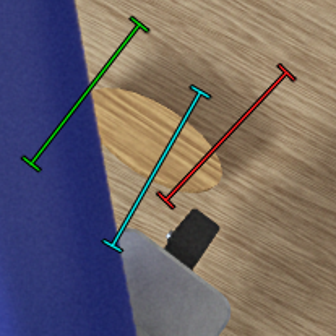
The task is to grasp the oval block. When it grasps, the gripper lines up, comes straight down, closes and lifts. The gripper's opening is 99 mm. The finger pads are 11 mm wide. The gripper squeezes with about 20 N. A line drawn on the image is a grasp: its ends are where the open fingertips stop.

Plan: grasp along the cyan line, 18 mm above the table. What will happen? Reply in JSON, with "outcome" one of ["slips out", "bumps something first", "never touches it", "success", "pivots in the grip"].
{"outcome": "success"}
